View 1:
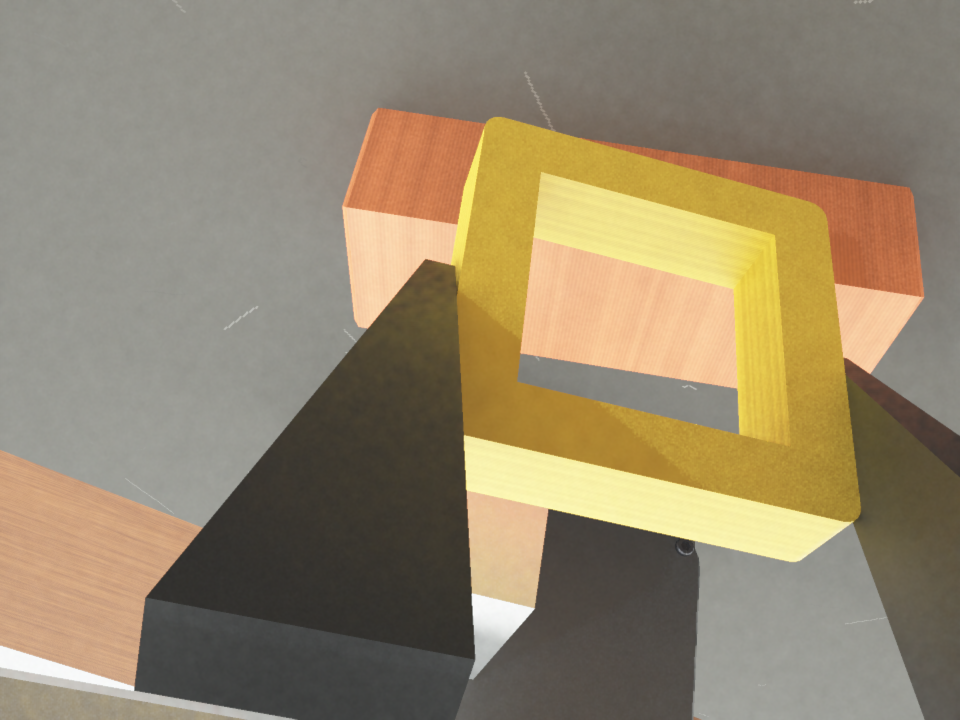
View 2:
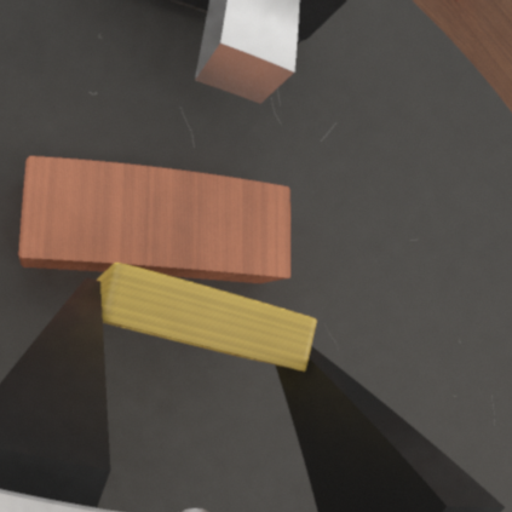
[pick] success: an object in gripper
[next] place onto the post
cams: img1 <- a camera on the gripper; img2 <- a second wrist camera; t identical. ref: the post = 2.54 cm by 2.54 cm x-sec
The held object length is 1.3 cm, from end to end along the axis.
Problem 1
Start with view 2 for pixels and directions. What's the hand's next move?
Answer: Roll the object 2° clockwise, as seen from its tail end. Then push it straight on.
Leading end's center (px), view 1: x=622, y=355
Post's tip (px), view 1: x=484, y=535
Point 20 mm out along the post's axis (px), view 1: x=506, y=497
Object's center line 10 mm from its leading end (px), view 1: x=649, y=315
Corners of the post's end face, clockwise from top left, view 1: x=436, y=467, x=550, y=495, x=534, y=608, x=412, y=579
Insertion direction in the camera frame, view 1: [-0.21, 0.51, 0.83]
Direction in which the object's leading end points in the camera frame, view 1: [-0.24, 0.53, 0.81]
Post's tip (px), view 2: x=242, y=75
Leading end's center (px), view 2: x=194, y=296
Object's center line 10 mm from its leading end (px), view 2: x=185, y=330
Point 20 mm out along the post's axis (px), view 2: x=235, y=125
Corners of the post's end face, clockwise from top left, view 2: x=220, y=42, x=294, y=72, x=260, y=103, x=194, y=80
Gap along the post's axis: 76.5 mm
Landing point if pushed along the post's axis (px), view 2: x=234, y=70
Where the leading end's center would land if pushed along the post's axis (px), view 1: x=499, y=545
